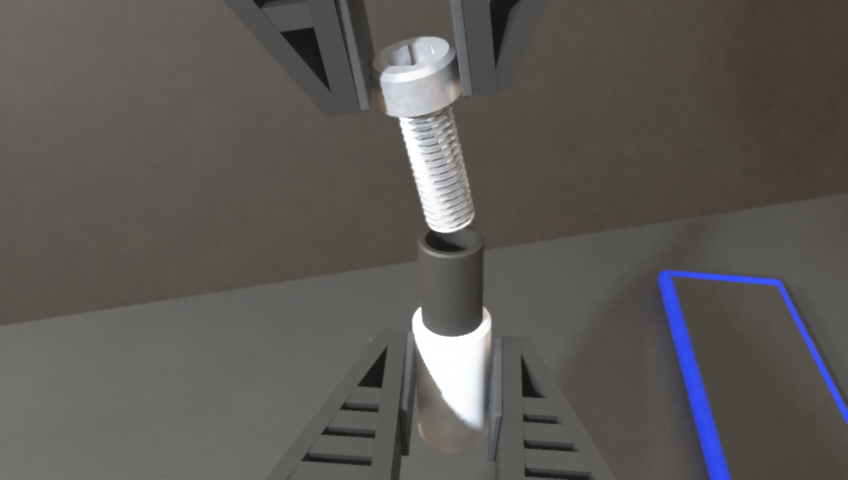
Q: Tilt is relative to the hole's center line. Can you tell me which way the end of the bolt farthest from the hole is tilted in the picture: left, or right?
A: Left
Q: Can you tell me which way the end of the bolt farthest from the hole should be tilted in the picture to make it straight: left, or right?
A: Right
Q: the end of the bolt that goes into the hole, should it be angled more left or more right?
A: left
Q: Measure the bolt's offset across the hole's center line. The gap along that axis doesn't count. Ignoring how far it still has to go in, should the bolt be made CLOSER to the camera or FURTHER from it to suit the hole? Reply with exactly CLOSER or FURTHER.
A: FURTHER
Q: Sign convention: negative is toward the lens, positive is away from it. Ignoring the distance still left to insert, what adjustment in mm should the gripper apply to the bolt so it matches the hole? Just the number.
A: 2
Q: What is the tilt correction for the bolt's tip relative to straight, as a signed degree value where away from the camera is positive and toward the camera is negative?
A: -7.2°
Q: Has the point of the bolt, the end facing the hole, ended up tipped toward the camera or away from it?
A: Away from it
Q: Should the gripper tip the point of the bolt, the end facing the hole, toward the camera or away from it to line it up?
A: Toward the camera
